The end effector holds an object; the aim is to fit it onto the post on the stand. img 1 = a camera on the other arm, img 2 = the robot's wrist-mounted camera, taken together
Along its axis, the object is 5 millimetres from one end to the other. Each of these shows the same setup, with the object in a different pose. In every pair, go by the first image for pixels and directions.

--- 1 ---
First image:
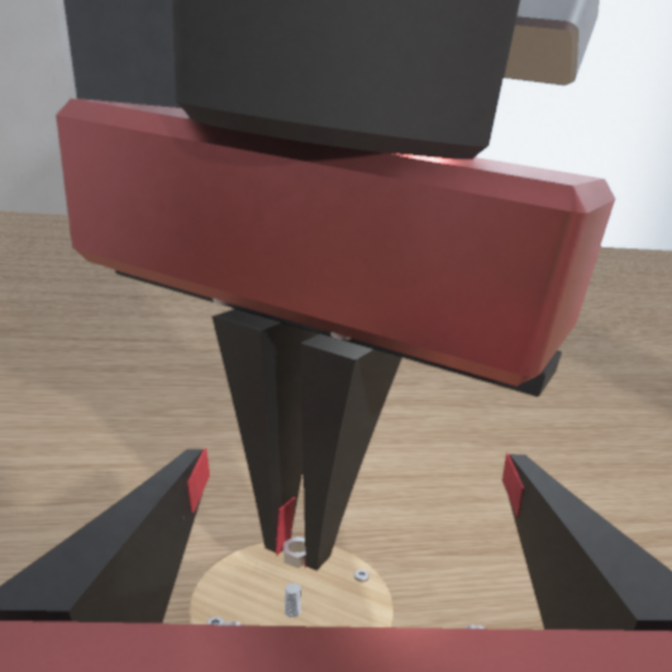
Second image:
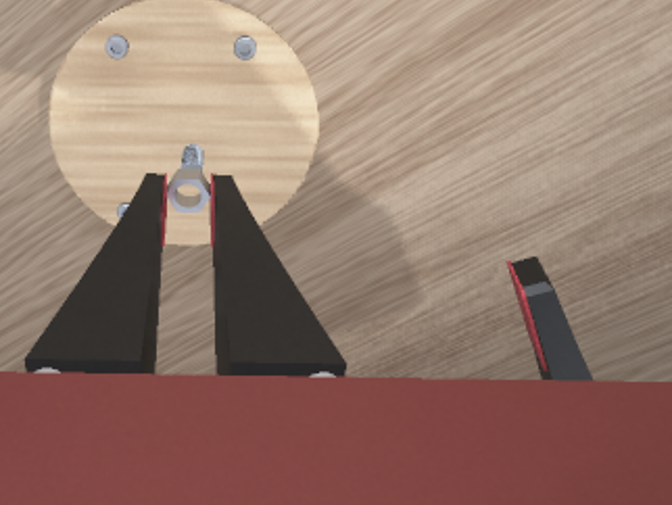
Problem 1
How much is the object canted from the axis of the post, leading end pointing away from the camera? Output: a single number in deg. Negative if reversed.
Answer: 1.8
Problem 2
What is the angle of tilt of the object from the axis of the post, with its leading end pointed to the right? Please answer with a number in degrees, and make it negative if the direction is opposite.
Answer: 2.2
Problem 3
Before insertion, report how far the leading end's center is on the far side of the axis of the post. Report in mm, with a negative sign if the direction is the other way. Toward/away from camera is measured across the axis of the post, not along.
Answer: 2.2
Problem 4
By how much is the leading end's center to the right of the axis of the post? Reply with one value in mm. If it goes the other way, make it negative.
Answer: 1.2
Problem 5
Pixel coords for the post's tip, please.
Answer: (293, 588)

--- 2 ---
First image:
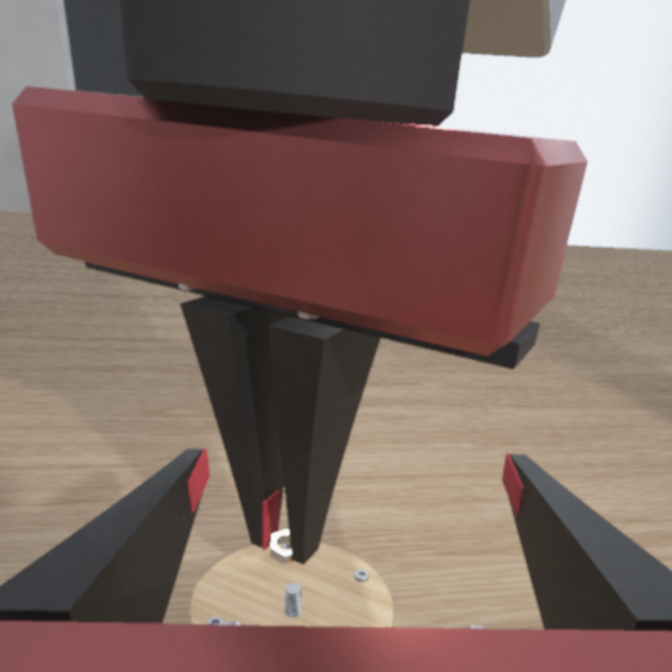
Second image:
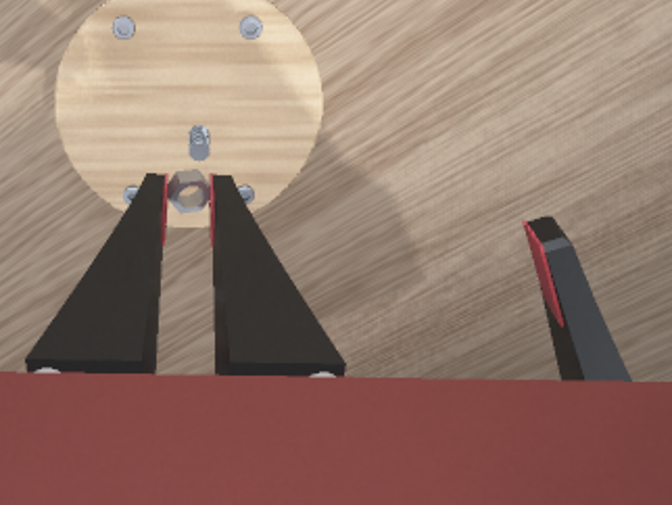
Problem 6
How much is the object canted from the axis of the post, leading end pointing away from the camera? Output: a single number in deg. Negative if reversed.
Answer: 15.2
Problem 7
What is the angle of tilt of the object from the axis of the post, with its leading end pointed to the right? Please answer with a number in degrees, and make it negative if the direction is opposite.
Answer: -6.6
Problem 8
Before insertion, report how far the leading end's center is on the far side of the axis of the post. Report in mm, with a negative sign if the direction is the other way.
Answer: 0.4
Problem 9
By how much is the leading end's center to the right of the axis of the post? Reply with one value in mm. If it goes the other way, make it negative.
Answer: -3.5
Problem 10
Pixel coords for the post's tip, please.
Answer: (293, 588)

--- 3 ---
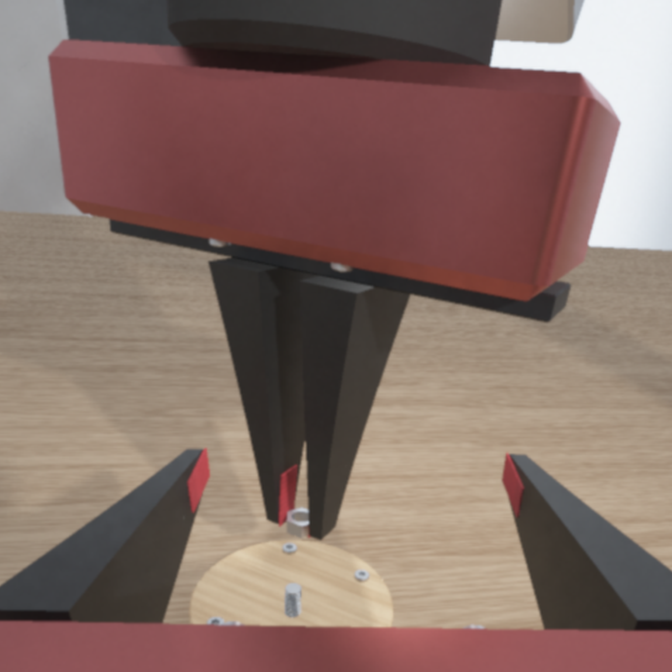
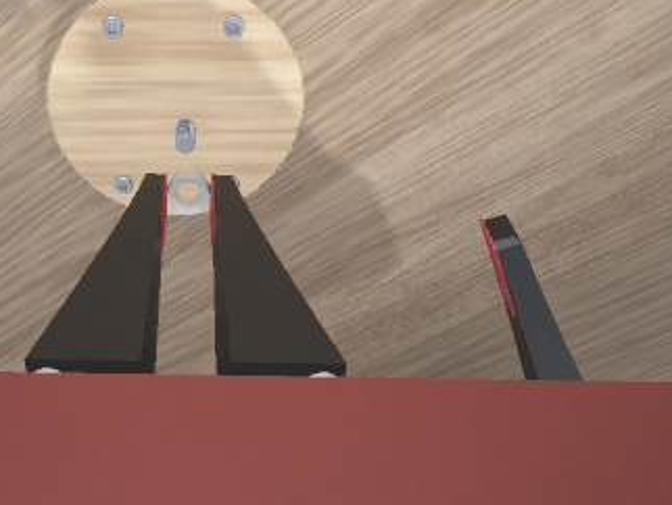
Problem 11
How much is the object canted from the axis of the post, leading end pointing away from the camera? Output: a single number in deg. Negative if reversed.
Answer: -2.6
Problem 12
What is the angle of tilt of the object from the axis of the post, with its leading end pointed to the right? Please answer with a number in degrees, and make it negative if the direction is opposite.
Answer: -1.0
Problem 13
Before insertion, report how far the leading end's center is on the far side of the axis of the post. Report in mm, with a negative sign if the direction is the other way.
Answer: 0.9
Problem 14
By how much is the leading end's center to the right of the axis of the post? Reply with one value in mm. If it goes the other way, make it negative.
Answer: 1.9
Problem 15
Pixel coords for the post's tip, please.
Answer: (293, 588)

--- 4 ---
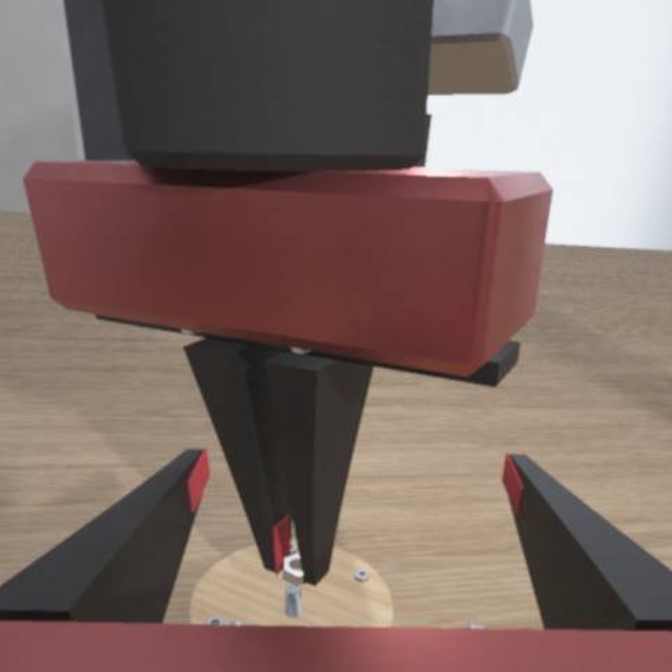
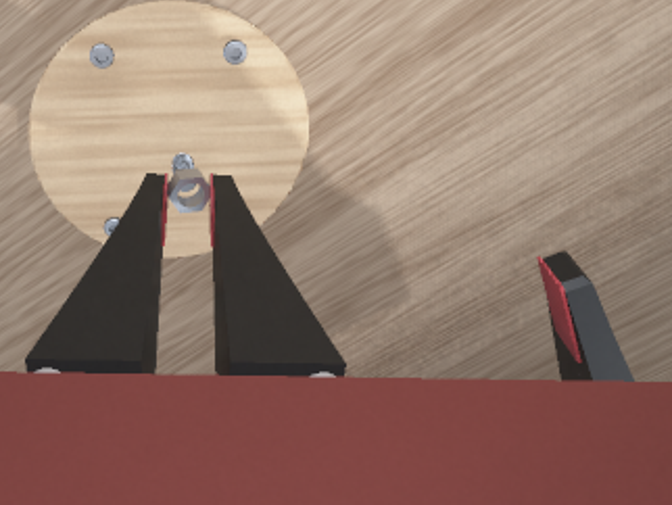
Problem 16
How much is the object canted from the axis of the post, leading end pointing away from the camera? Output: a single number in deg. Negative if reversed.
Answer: 4.5
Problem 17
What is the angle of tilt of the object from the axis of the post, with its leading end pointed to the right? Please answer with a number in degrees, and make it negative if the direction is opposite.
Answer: -6.6
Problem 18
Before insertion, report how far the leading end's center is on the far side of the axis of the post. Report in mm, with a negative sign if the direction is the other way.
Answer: 1.5
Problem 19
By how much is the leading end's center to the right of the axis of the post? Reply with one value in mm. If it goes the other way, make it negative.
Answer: 0.9
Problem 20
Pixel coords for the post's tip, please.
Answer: (293, 588)
